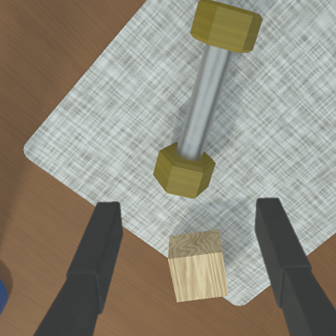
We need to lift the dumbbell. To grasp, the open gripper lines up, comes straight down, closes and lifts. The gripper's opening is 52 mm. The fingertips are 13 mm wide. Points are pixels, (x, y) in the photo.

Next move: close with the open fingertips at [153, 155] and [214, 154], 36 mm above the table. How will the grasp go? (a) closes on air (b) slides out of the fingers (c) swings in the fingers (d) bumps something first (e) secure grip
b
